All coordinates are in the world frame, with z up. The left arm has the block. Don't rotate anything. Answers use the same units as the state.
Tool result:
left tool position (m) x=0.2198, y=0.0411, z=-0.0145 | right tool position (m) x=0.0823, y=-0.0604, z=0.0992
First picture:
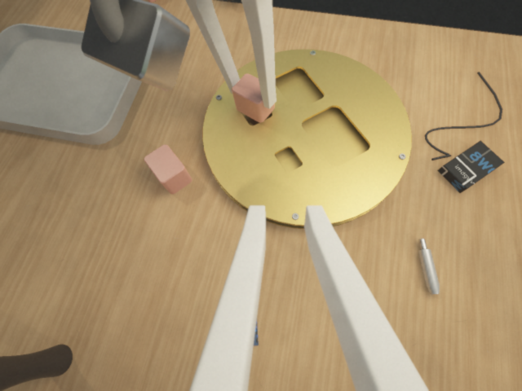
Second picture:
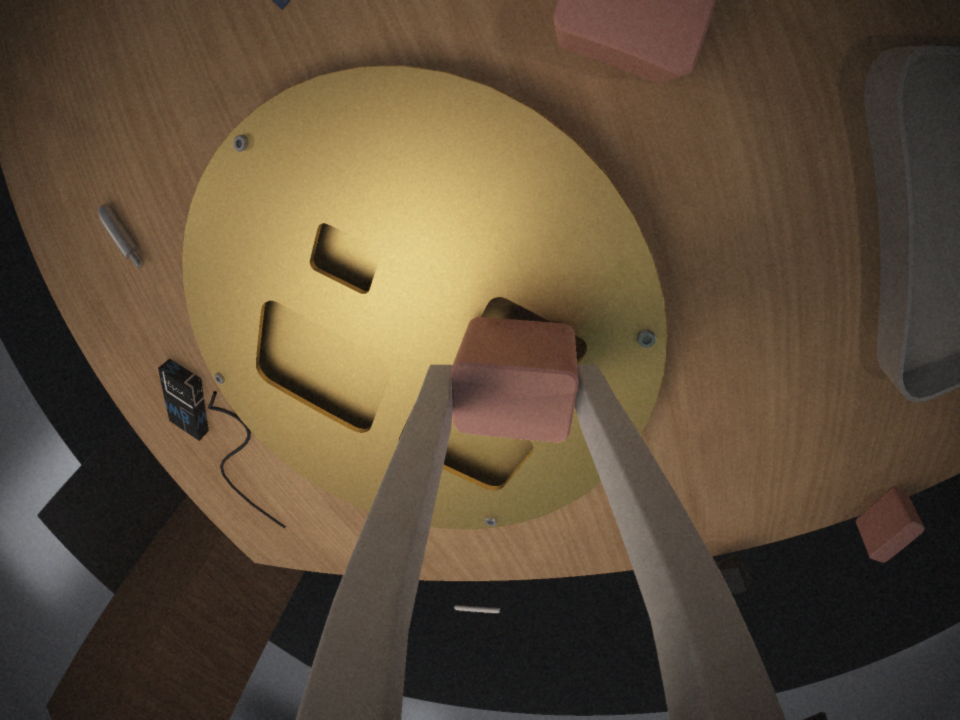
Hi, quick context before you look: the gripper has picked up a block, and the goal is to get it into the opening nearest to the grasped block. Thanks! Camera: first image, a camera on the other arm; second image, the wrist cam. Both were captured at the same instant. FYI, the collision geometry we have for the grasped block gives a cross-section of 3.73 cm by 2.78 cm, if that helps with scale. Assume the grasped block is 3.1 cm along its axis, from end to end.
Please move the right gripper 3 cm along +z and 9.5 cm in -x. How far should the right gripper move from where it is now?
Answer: x=-0.0950, y=0.0000, z=0.0300
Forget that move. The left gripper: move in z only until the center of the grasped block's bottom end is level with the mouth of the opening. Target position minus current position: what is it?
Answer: x=0.0000, y=0.0000, z=-0.0012
